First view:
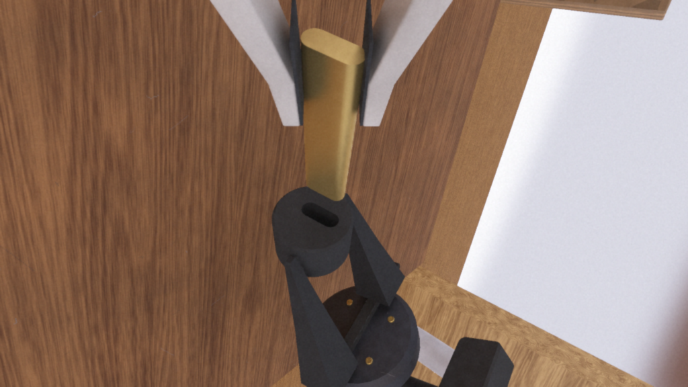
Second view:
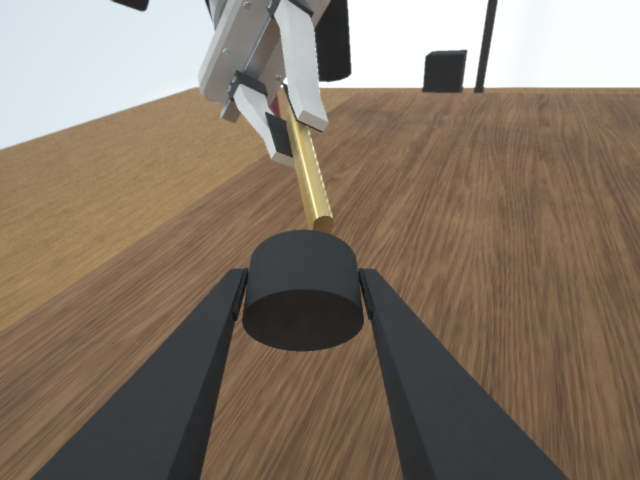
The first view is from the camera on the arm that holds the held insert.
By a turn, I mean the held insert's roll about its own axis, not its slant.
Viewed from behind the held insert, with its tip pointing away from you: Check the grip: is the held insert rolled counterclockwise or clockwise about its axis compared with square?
Clockwise
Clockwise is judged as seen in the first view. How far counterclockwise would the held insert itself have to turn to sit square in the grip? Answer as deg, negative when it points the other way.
29.6
